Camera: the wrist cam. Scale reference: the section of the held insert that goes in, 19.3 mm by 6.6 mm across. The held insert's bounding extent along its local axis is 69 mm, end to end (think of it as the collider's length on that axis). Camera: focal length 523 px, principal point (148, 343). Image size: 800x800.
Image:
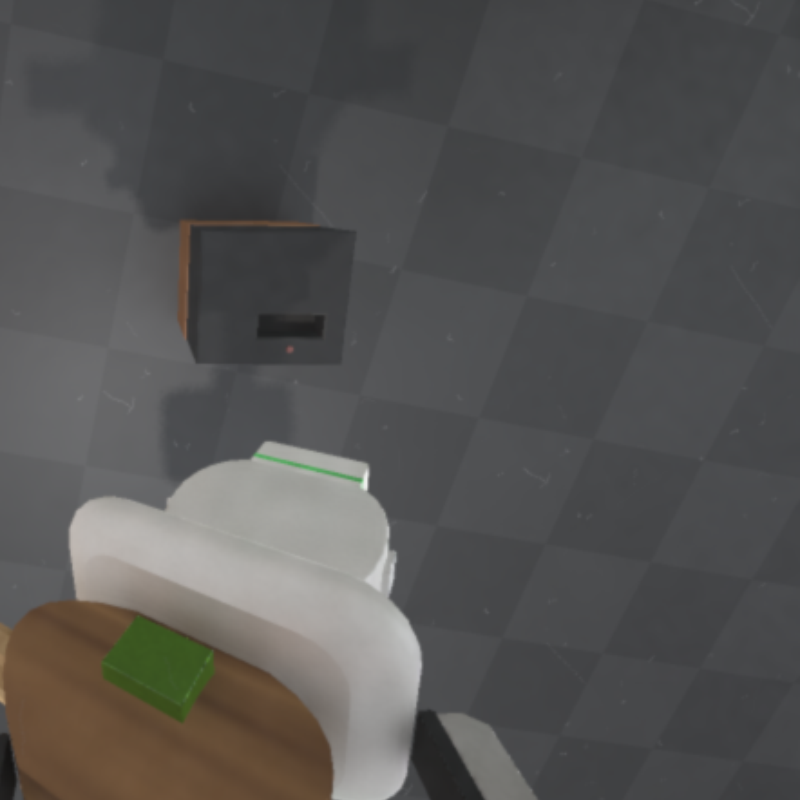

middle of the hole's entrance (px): (291, 326)
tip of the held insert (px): (314, 466)
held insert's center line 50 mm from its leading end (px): (192, 675)
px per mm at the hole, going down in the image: 3.3
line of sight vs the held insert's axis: 34 deg
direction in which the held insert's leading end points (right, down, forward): [0.53, -0.30, 0.79]
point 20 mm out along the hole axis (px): (314, 344)
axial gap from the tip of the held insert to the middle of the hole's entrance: 59 mm
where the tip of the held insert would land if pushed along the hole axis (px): (249, 370)
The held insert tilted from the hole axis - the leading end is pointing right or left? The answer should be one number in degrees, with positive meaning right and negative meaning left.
34
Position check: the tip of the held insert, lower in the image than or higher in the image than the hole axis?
lower
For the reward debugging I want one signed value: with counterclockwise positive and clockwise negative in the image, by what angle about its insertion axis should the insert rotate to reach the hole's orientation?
-3°
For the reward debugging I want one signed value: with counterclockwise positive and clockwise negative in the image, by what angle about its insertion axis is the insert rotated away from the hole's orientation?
3°
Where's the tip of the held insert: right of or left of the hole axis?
left
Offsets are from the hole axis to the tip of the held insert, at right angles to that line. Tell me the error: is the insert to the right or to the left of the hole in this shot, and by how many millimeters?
To the left, 12 millimeters
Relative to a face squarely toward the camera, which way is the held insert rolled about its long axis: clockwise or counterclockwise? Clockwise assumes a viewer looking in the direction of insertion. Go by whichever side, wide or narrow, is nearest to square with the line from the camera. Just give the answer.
counterclockwise
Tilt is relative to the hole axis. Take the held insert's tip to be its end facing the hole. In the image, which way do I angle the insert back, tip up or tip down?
Tip down
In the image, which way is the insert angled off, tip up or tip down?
Tip up
